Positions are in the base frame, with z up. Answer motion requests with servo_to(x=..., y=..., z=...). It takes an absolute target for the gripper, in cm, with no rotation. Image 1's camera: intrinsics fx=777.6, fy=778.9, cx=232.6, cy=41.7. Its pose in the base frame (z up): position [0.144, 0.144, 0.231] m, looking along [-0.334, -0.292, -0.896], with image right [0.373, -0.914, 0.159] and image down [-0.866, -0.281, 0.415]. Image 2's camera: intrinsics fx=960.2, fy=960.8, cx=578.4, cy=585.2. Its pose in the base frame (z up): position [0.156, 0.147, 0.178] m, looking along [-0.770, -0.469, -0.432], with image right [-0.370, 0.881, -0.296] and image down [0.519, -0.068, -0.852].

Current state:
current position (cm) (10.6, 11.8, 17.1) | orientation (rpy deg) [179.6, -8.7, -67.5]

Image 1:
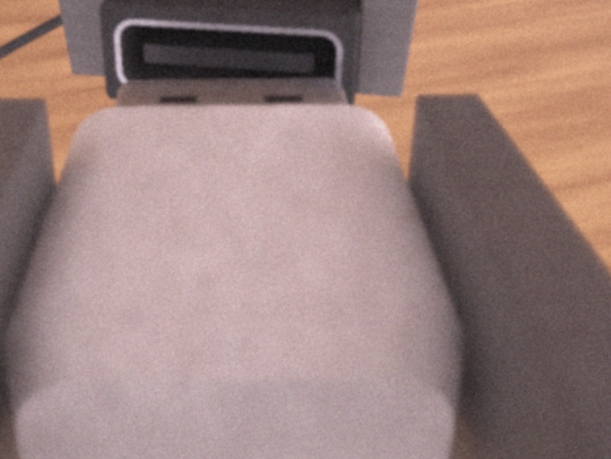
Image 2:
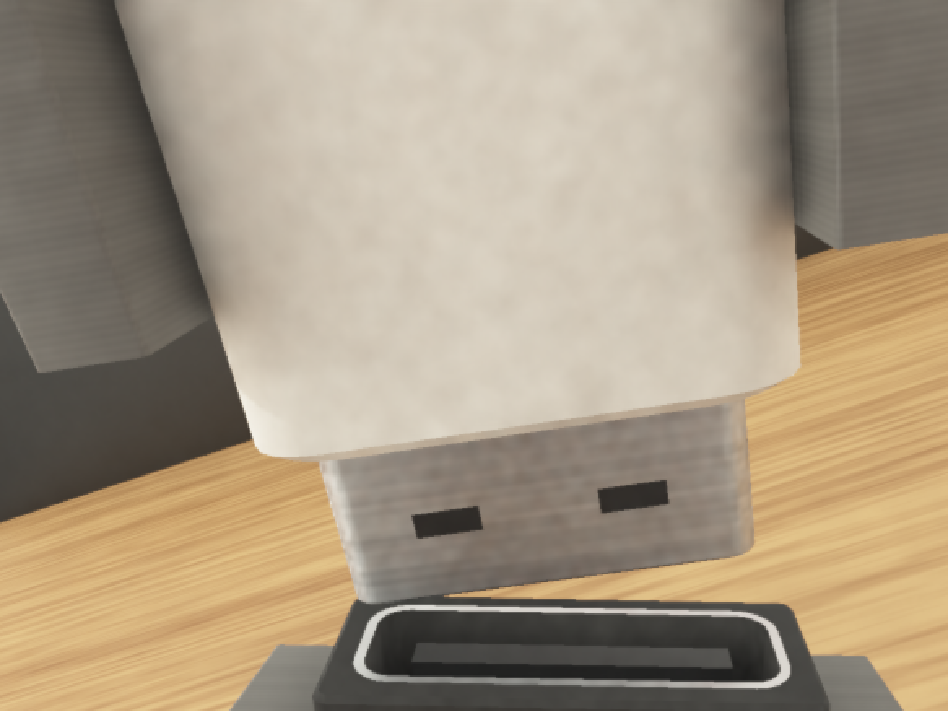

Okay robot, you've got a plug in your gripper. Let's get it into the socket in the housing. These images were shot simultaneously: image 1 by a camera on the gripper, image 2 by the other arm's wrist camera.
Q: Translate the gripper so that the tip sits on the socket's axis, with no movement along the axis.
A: servo_to(x=10.9, y=12.1, z=17.1)
